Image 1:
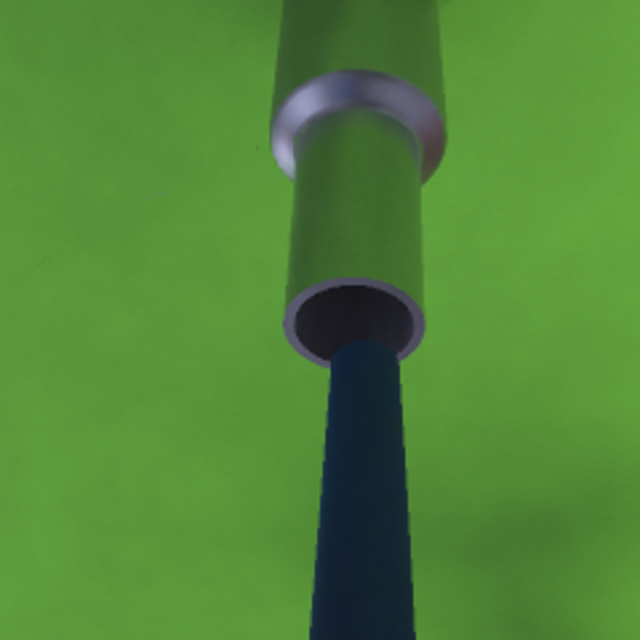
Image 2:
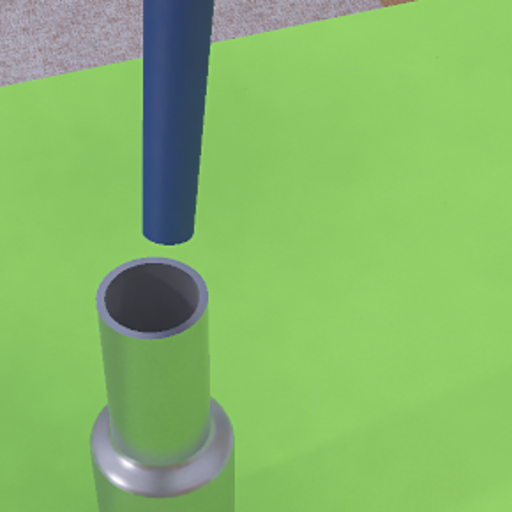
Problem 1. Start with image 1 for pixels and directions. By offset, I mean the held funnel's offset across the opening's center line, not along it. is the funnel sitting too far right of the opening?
yes

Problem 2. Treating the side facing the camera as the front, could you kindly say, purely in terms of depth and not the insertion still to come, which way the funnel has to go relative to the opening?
Toward the back

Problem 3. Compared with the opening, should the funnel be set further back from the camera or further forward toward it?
Further back

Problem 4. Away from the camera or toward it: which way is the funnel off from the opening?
toward

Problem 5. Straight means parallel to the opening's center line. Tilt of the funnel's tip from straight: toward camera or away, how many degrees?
Away, 12°
